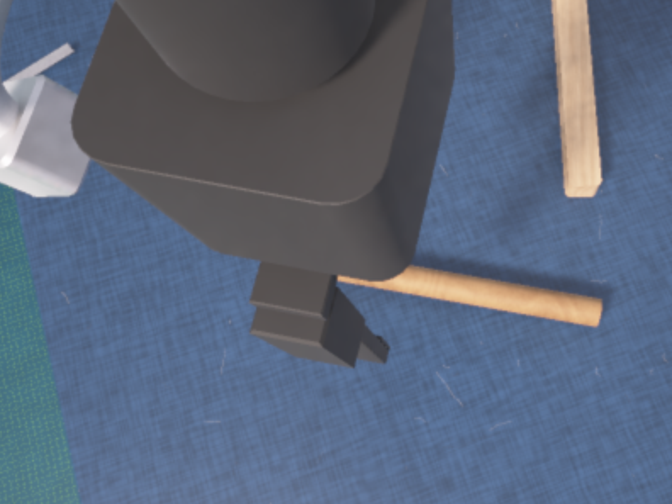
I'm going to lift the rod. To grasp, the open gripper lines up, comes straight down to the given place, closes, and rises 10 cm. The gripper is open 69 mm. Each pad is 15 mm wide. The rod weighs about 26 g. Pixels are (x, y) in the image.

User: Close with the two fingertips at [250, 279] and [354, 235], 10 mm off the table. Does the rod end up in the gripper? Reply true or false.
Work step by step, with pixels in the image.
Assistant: Way in: clear.
The fingers overlap it by 7 mm from their tips.
They meet a corner or a slope.
That's too steep for friction to hold.
Answer: false
